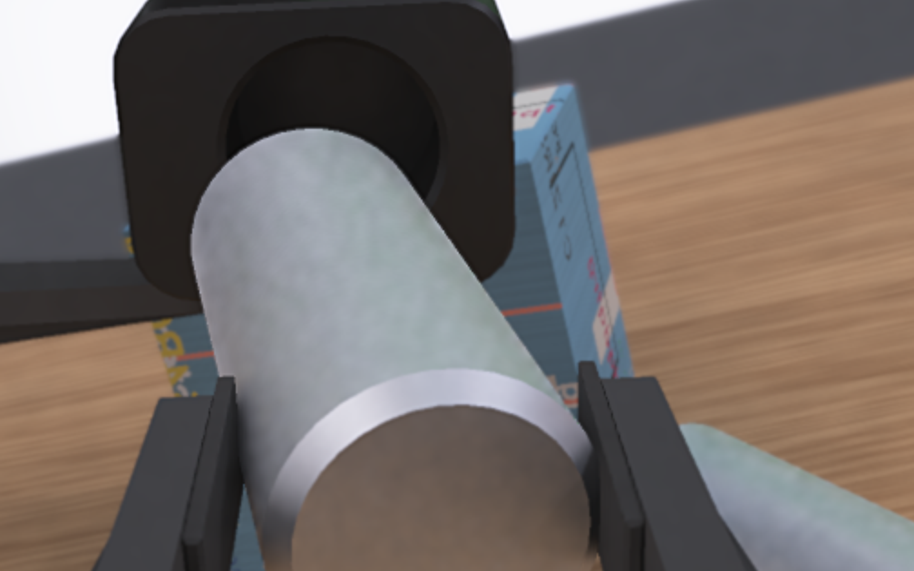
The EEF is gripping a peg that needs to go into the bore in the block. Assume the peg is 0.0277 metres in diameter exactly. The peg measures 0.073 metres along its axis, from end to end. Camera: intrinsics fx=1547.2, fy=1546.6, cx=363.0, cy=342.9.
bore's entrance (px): [332, 151]
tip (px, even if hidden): [305, 236]
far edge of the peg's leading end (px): [296, 328]
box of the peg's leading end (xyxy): [207, 141, 401, 328]
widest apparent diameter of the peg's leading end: 197 px
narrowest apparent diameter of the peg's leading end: 184 px
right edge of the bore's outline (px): [439, 163]
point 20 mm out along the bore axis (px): [328, 198]
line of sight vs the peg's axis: 21°
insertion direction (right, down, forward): [0.01, -0.40, 0.92]
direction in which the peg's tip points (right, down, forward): [-0.18, -0.39, 0.90]
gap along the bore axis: 25.6 mm
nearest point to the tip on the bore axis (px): [327, 212]
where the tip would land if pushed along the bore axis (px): [313, 173]
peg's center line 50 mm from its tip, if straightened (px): [282, 423]
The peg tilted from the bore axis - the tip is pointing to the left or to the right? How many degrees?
left, 11°
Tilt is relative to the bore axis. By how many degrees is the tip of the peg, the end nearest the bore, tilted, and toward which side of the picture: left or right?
11° to the left
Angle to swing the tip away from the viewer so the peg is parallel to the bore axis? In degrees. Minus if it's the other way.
-2
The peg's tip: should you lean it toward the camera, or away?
toward
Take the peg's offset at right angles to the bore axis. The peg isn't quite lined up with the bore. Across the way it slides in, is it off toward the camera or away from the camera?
away
